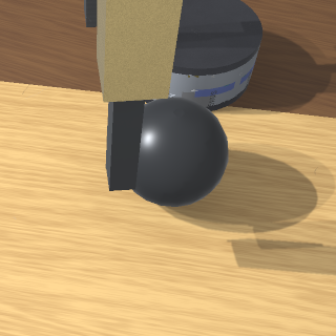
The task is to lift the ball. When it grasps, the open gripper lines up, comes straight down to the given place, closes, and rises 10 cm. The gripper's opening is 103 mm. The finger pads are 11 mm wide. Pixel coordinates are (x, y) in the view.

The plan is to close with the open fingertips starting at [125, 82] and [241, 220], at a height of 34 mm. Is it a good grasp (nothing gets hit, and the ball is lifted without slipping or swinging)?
Yes
